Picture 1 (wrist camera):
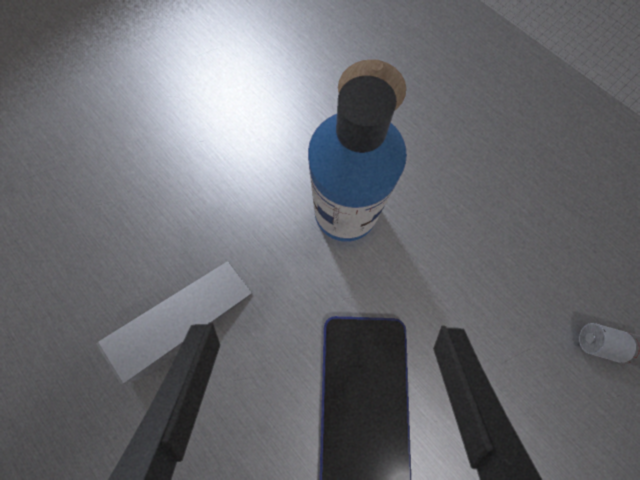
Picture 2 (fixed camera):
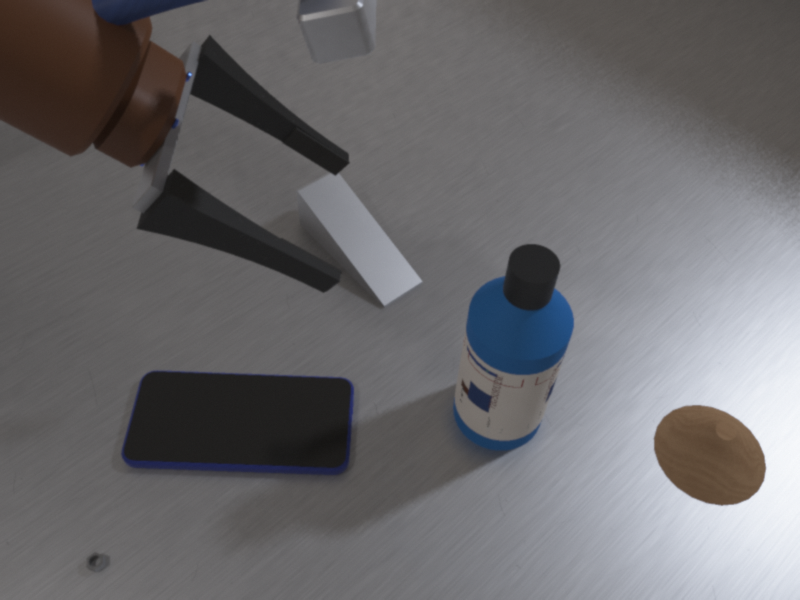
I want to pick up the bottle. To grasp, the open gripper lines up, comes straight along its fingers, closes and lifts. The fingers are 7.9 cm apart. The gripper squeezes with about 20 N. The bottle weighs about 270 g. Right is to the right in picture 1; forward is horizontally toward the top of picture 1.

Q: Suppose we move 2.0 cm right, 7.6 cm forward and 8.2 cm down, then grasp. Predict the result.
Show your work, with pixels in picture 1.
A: Open fingertips: [296, 210] and [413, 211]
Their height above the table: 8.8 cm
Way in: clear.
The fingers overlap it by 0.6 cm from their tips.
They meet a corner or a slope.
That's too steep for friction to hold.
Answer: It slips out as the fingers close.
